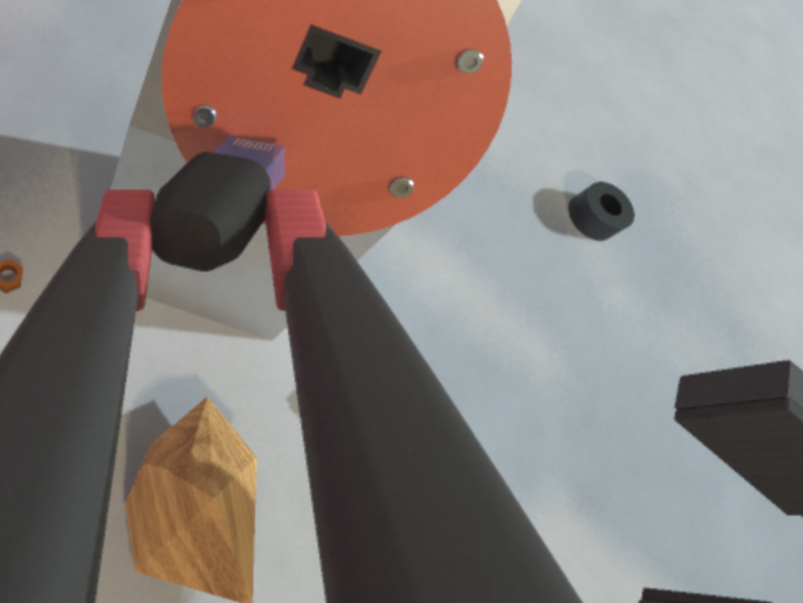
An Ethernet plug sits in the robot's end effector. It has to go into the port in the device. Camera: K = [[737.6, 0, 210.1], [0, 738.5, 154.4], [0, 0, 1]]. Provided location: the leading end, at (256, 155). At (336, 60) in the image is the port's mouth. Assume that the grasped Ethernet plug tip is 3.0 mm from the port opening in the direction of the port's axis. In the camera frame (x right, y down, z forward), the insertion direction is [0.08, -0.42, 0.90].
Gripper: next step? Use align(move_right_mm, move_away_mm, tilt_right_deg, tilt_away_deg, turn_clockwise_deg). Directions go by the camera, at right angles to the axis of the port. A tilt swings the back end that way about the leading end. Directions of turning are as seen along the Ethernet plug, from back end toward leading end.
align(16.4, -17.5, 18, 3, 20)

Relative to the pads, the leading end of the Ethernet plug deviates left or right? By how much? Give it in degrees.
22° right
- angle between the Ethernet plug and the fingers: 22°
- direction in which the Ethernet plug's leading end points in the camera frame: [0.38, -0.38, 0.84]
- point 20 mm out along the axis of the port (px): (345, 97)
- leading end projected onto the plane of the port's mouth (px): (257, 149)
